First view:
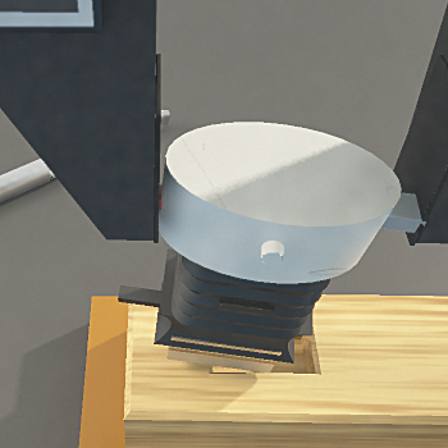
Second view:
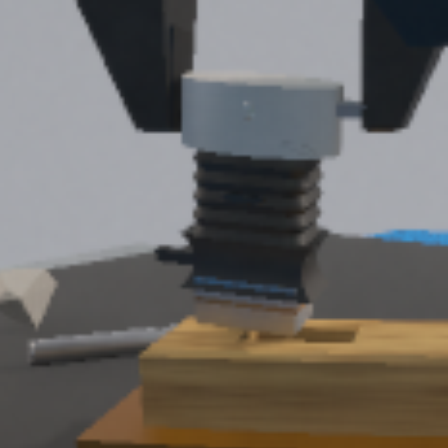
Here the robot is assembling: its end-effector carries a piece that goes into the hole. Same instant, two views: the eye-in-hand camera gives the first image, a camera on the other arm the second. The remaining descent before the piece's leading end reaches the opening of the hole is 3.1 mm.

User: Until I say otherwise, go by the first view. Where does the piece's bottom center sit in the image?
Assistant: (219,339)

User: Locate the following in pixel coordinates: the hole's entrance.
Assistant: (262,344)

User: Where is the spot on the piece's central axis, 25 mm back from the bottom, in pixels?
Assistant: (240,284)

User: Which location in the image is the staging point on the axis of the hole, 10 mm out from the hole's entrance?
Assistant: (268,320)

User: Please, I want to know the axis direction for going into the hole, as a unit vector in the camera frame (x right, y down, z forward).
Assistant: [0.01, 0.55, 0.83]

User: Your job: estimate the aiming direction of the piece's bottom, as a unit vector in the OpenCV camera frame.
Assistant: [-0.06, 0.44, 0.89]

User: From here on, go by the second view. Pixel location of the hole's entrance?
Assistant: (300,333)

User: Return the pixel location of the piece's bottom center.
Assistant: (254,320)

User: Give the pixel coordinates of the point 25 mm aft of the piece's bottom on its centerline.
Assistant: (257,221)

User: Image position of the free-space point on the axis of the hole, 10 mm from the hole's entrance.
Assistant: (300,292)

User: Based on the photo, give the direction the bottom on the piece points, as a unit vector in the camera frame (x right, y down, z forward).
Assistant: [-0.06, 0.96, 0.28]

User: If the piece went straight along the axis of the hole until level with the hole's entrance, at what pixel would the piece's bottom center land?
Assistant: (255,332)

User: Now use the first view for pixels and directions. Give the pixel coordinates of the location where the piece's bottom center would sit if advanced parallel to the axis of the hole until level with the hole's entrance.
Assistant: (218,346)

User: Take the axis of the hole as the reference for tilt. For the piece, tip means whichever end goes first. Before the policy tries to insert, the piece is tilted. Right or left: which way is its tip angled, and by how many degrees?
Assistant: Left, 6 degrees

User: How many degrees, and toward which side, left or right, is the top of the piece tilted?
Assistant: 6 degrees, right

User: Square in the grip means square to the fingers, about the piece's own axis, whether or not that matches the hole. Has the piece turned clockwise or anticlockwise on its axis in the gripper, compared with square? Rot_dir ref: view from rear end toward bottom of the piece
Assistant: Clockwise

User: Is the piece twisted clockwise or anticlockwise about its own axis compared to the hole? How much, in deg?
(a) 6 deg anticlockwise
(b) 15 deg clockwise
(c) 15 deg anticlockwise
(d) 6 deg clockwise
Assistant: d

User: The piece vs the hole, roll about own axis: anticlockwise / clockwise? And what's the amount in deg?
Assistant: 6 deg clockwise

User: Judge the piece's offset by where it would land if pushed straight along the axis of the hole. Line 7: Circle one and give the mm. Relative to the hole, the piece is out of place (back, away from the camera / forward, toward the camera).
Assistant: Forward, toward the camera, 3.6 mm

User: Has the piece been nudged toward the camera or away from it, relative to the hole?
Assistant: Toward it

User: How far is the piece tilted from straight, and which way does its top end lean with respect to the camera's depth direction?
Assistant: 6 degrees, top end toward the camera

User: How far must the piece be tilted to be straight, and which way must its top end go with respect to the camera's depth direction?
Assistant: 6 degrees, top end away from the camera

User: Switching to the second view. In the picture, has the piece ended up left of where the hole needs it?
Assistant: Yes

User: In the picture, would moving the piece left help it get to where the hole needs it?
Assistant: No

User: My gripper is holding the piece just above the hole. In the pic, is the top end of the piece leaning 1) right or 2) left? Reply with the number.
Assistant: 1

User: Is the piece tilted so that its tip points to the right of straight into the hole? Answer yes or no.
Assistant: no

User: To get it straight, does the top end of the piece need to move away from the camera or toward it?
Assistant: Away
